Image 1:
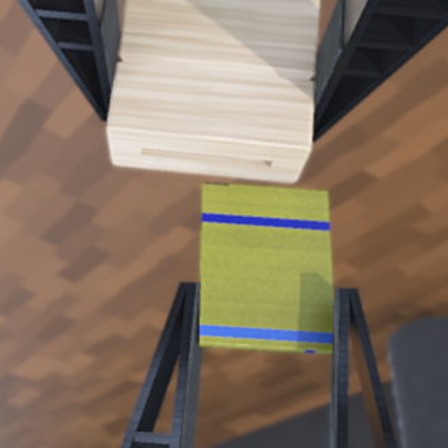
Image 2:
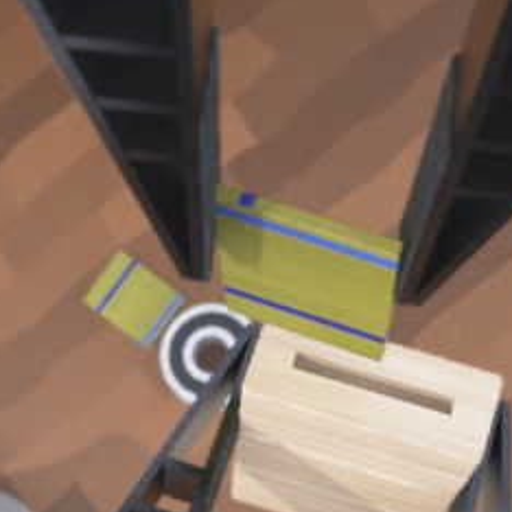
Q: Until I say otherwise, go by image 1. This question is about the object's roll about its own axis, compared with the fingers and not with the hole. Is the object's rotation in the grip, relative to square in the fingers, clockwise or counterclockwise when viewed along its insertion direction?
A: Clockwise

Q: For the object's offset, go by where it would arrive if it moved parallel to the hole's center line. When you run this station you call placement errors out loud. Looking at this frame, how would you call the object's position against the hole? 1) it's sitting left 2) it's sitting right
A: 2

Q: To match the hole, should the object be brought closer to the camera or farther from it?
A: Closer

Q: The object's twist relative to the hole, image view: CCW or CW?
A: CW

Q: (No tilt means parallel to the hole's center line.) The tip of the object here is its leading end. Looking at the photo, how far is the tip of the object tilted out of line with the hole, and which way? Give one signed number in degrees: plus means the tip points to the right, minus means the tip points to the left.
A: -4°

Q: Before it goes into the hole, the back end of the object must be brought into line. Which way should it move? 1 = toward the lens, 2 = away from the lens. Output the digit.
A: 2
